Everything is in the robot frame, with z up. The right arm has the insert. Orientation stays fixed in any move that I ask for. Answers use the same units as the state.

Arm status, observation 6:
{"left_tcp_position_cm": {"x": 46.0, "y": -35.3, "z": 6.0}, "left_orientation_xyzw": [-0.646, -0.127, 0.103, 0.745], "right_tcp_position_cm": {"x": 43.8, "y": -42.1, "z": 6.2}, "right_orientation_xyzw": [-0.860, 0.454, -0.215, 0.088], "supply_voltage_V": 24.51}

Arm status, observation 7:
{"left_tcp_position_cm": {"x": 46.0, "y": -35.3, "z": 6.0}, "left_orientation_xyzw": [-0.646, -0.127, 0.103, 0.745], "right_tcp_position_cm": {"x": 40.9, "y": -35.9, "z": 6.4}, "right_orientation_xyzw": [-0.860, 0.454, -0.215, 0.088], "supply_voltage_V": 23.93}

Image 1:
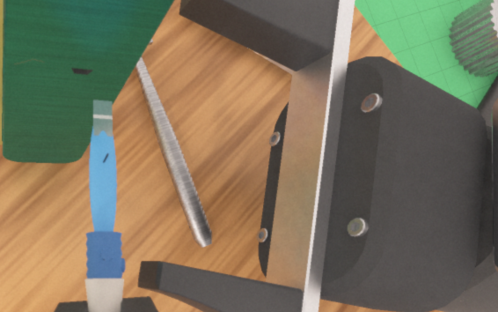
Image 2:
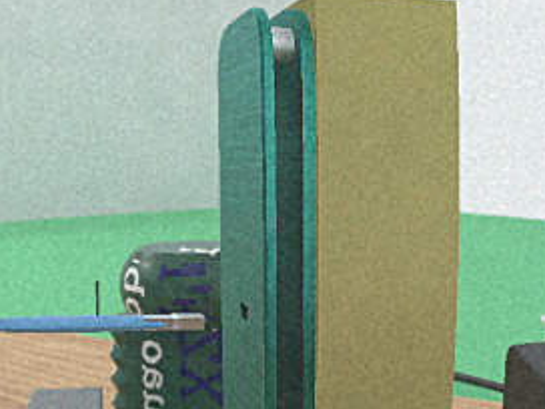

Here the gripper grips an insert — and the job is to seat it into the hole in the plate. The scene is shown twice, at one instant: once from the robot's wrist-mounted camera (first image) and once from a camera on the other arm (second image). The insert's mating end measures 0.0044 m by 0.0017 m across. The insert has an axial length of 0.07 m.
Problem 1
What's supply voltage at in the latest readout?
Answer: 23.93 V
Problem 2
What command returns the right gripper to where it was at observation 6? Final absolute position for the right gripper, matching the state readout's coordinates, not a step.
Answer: {"x": 43.8, "y": -42.1, "z": 6.2}
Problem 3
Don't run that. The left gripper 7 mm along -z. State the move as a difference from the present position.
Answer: {"x": 0.0, "y": 0.0, "z": -0.7}
